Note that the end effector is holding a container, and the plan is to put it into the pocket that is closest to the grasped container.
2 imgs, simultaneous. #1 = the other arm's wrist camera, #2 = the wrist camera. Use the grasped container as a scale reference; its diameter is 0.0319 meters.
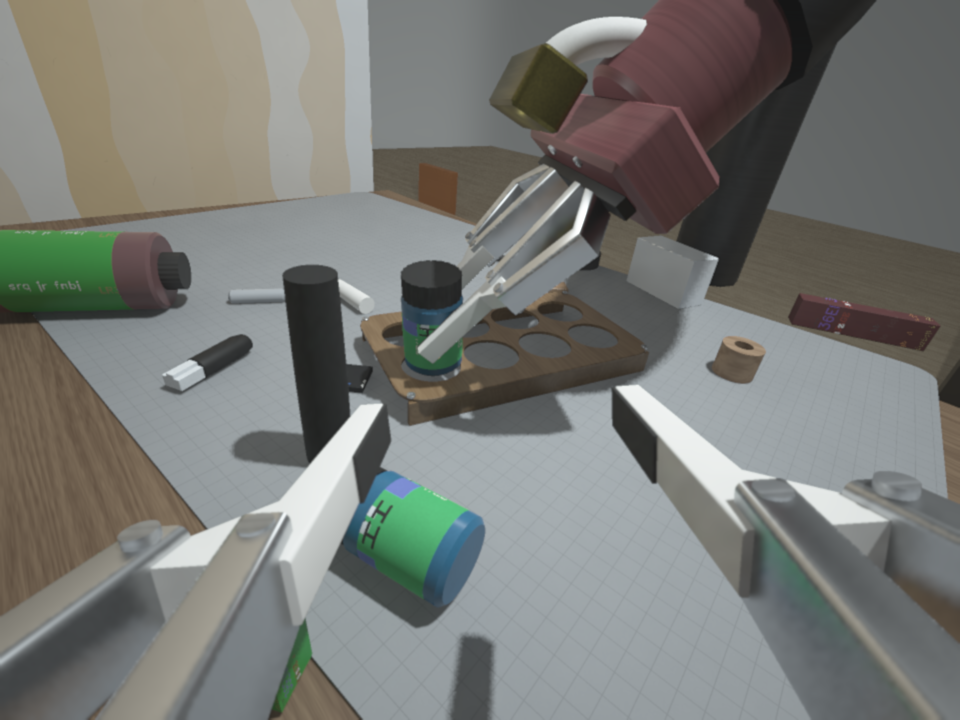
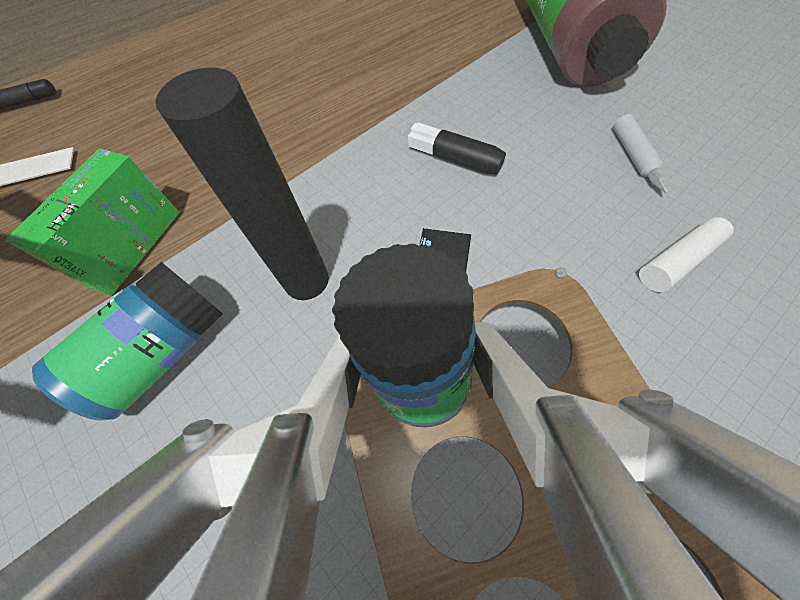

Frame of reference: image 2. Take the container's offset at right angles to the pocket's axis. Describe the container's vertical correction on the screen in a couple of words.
Move it up
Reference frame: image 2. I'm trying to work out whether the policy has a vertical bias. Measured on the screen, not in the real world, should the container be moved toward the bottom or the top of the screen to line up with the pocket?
Top
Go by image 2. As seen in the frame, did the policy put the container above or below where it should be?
Below
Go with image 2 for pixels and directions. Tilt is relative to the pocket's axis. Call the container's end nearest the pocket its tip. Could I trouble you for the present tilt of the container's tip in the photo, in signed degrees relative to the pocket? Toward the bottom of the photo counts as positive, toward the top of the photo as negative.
+3°
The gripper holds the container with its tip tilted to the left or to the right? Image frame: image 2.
The tip is tilted to the right.
